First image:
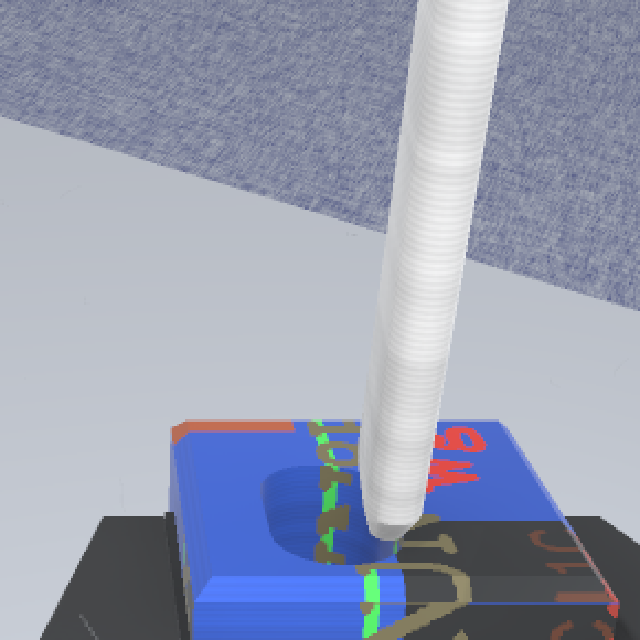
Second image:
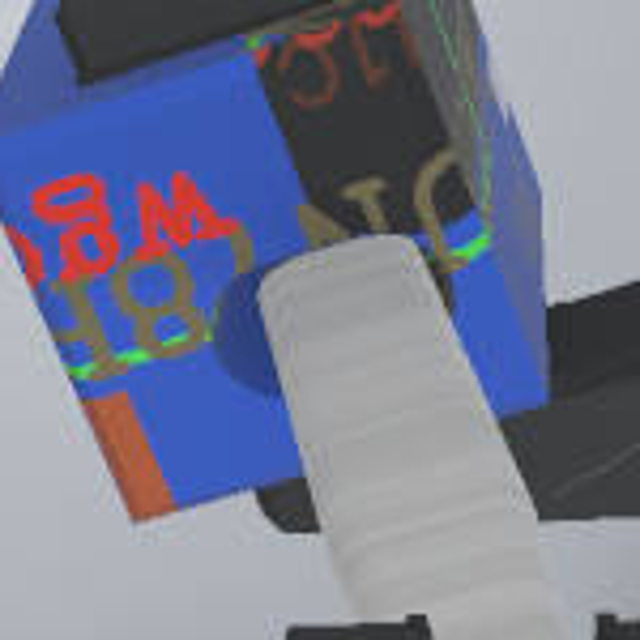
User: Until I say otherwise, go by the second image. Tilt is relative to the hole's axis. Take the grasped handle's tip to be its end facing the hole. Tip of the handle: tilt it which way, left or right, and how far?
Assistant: 9° to the right
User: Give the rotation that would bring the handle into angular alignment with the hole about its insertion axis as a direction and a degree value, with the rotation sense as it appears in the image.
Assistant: anticlockwise 5 deg
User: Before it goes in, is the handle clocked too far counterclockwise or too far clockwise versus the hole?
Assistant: clockwise
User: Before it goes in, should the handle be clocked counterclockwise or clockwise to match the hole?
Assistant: counterclockwise
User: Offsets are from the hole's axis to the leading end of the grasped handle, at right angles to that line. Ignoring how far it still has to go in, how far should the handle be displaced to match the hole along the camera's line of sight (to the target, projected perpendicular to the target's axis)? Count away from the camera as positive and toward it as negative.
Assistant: +5 mm
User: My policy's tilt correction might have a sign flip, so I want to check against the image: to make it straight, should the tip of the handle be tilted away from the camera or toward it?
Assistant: The tip should be tilted toward the camera.
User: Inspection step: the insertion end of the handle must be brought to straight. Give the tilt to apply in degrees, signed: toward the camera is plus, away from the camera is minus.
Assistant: 5°
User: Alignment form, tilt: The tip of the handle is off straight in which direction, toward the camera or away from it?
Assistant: The tip is off straight by 5° away from the camera.
